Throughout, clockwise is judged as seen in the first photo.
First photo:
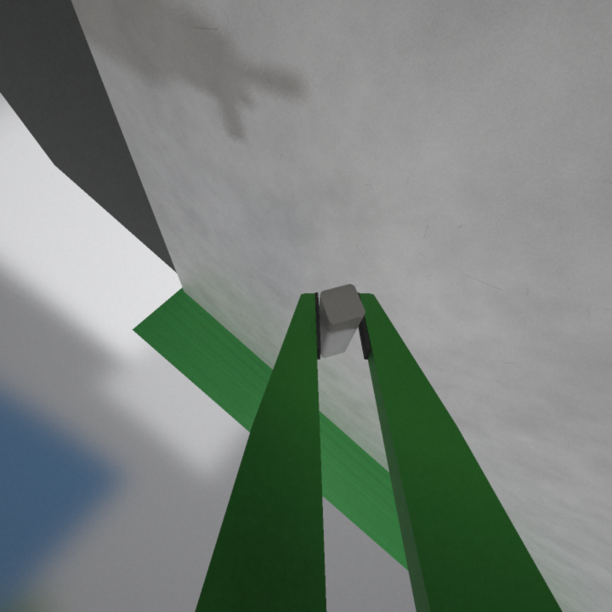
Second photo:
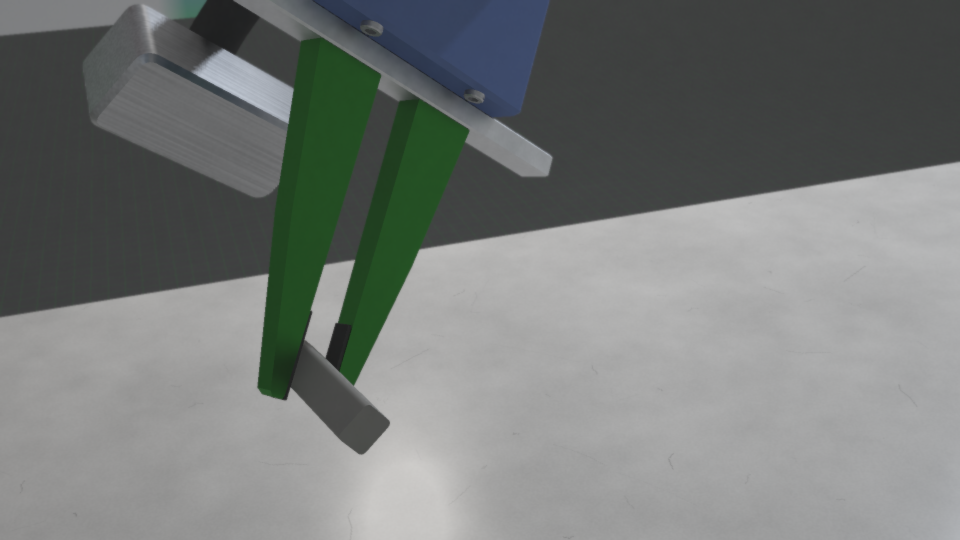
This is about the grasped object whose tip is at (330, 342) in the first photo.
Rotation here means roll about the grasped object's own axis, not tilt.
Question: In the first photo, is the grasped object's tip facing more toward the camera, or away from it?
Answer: away

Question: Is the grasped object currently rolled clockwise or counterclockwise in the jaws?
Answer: counterclockwise
